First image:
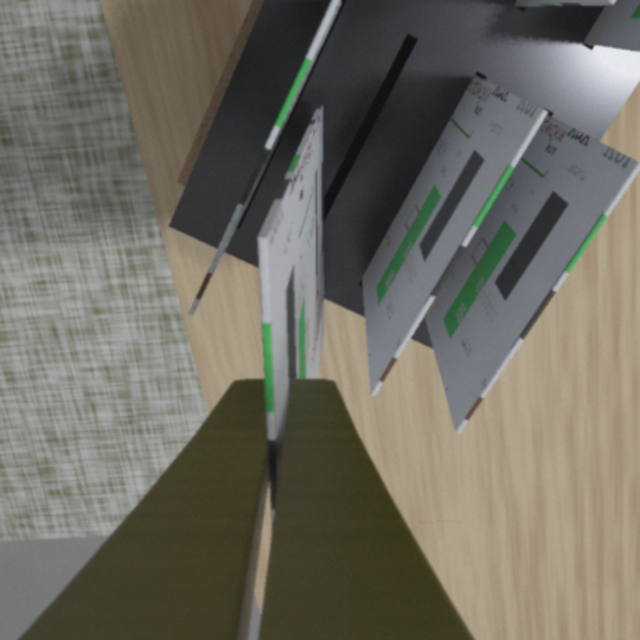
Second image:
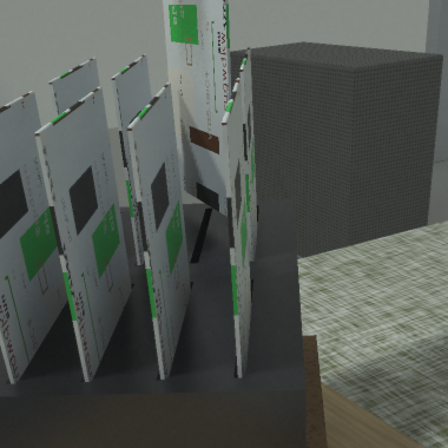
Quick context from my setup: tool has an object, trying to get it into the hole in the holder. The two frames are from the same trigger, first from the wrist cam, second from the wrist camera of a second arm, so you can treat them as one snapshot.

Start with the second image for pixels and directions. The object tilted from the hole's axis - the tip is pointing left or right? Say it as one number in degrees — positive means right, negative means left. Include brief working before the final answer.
Tip at (203, 201)
50 mm back along its center line: (194, 39)
If it were straight, that would be at (190, 40)
The difference has a component of 4.2 px right
At about 3.2 px/mm, that's 4.2 / 3.2 = 1.3 mm
Its tail end leans asin(1.3 / 50) = 1° that way, so its tip points left
Answer: -1
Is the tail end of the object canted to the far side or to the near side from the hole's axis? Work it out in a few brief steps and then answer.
If it were straight, the object would be seen about 74° from end-on
It's seen about 76° from end-on
Its tail end leans 76 - 74 = 2° to the far side, so its tip points to the near side
Answer: far side
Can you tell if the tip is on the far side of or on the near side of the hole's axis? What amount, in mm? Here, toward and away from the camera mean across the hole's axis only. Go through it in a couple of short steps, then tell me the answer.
Tip at (203, 201), hole at (202, 233)
Gap along the axis ≈ 5.5 mm
Pushed straight in, it lands at (204, 217)
Its miss has a component of 15.3 px to the far side
Scale that way ≈ 0.9 px/mm
Offset = 15.3 / 0.9 = 17.0 mm
Answer: far side, 17.0 mm
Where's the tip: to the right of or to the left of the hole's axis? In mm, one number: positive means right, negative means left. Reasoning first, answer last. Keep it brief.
Tip at (203, 201), hole at (202, 233)
Gap along the axis ≈ 5.5 mm
Pushed straight in, it lands at (204, 217)
Its miss has a component of 3.6 px right
Scale that way ≈ 2.9 px/mm
Offset = 3.6 / 2.9 = 1.2 mm
Answer: 1.2
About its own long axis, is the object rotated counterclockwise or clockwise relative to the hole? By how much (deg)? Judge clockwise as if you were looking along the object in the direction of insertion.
counterclockwise, 27 degrees
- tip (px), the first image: (321, 227)
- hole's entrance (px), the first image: (352, 153)
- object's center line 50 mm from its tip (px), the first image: (301, 324)
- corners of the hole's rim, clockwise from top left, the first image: (407, 33), (418, 39), (304, 260), (294, 255)
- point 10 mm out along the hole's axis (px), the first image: (353, 163)
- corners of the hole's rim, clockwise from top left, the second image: (205, 208), (212, 208), (198, 263), (189, 263)
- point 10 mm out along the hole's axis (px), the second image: (199, 203)
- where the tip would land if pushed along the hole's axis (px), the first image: (322, 220)
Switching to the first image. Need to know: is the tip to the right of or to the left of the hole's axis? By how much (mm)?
left, 7.0 mm
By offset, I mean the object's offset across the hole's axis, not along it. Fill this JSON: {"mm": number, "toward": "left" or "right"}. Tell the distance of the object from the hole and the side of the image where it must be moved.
{"mm": 7.0, "toward": "right"}
